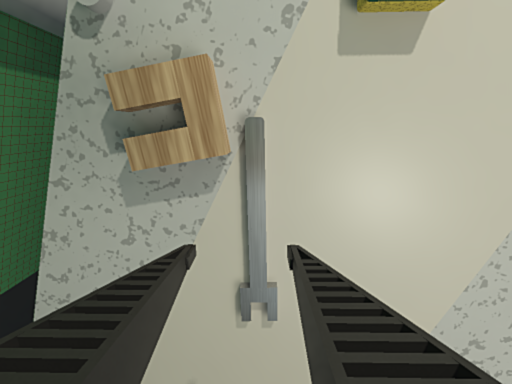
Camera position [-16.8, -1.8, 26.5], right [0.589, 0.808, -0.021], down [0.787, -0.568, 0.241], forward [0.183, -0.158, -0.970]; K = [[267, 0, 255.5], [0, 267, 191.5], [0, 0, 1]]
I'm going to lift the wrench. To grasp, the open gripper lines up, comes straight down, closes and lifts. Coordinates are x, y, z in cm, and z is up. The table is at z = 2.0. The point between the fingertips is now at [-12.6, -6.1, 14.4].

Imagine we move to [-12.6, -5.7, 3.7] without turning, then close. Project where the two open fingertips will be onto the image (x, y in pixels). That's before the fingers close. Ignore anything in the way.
[228, 192] and [279, 192]

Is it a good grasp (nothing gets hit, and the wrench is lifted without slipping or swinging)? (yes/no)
no

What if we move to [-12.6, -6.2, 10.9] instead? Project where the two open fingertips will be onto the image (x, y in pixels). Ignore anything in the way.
[209, 225] and [281, 225]

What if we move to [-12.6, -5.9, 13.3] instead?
[205, 237] and [289, 237]

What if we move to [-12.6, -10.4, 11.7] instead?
[153, 267] and [225, 267]

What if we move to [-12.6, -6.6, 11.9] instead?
[200, 234] and [276, 235]

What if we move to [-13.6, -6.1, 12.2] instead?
[194, 218] and [272, 218]

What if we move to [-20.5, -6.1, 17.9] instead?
[11, 111] and [152, 110]

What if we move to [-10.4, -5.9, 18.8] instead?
[210, 349] and [339, 351]

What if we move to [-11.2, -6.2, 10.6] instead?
[223, 239] and [293, 239]
